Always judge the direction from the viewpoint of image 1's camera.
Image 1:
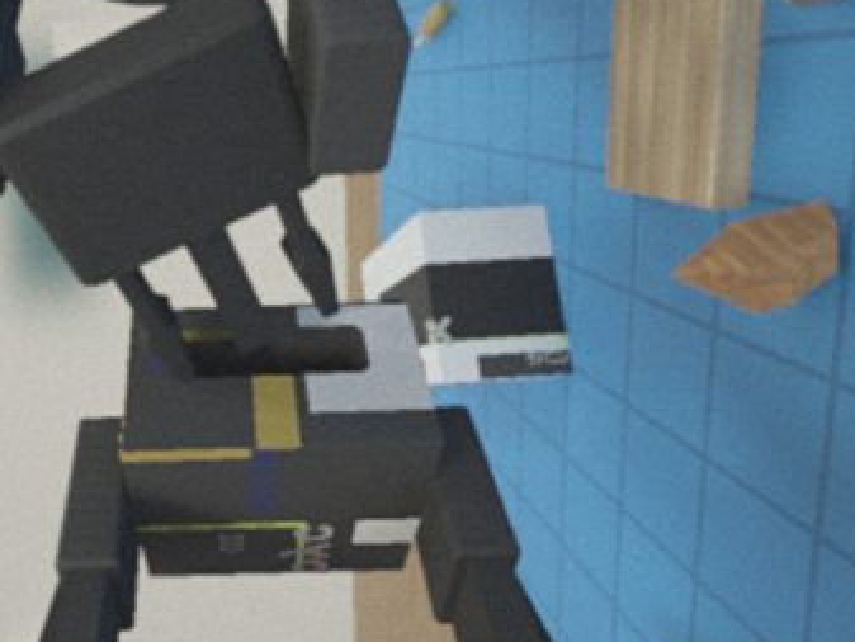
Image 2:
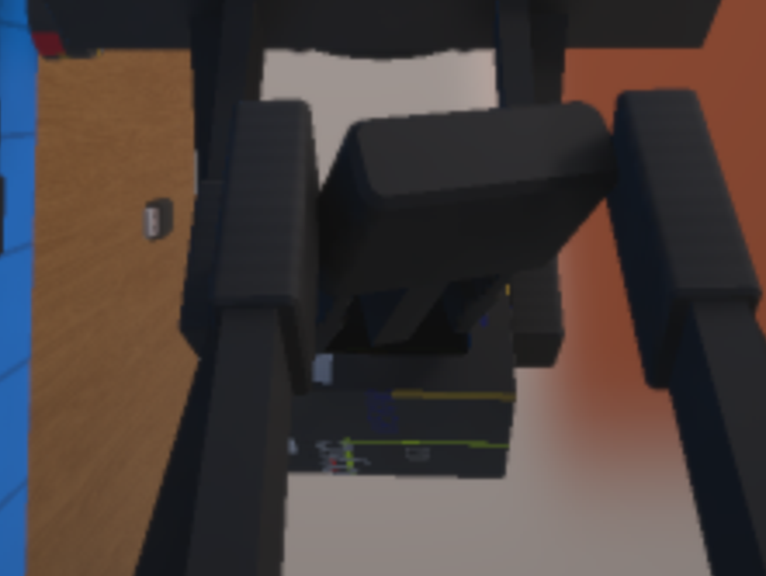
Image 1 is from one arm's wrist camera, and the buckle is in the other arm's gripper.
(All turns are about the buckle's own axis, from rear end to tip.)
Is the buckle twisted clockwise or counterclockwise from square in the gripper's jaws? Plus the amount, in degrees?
counterclockwise, 14°
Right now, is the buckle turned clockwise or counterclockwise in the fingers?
counterclockwise
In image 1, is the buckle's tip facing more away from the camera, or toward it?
away
